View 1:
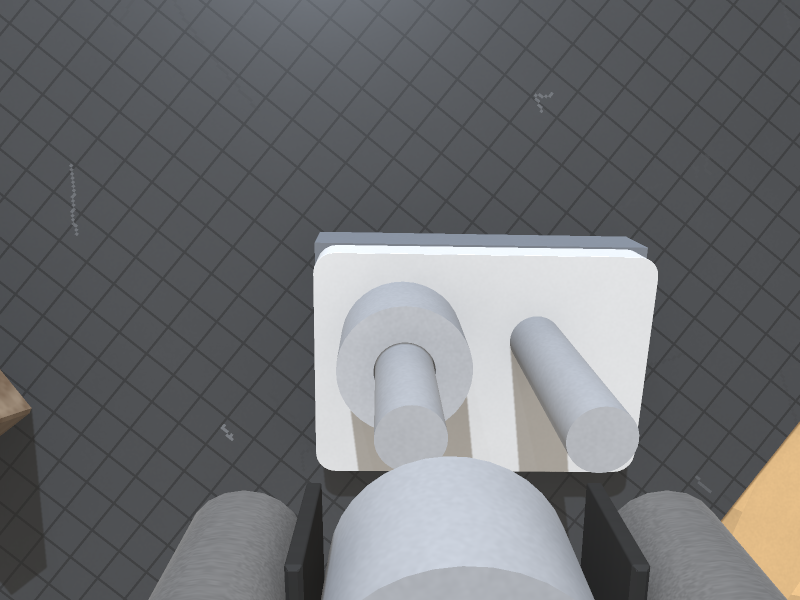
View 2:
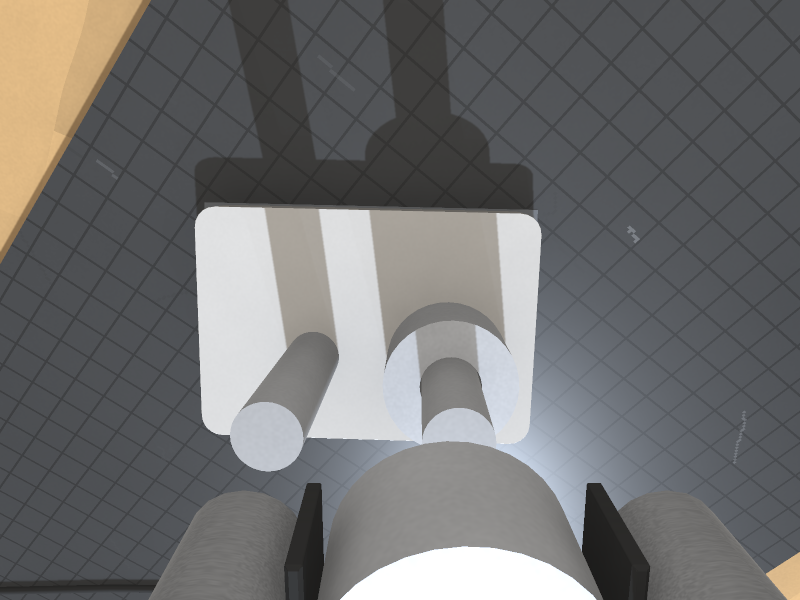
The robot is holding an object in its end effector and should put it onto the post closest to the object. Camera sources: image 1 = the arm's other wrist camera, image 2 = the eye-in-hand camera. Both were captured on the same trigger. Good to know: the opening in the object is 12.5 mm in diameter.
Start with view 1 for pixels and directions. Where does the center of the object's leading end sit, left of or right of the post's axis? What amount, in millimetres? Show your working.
Leading end at (448, 564), post at (411, 439)
Gap along the axis ≈ 30.0 mm
Pushed straight on, it lands at (429, 438)
Its miss has a component of 18.6 px right
Scale that way ≈ 6.33 px/mm
Offset = 18.6 / 6.33 = 2.9 mm
Final answer: Right, 2.9 mm
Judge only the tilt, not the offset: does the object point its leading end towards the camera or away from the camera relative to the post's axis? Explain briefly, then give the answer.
If it were straight, the object would be seen about 39° from end-on
It's seen about 36° from end-on
Its back end leans 39 - 36 = 3° towards the camera, so its leading end points away from the camera
Final answer: Away
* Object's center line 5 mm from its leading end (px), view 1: (452, 594)
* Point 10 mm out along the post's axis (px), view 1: (414, 473)
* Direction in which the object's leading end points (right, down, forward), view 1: [0.00, -0.23, 0.97]
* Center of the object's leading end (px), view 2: (449, 551)
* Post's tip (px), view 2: (459, 443)
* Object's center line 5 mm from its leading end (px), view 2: (452, 579)
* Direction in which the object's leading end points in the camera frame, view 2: [0.00, -0.23, 0.97]
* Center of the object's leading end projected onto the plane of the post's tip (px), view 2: (440, 443)
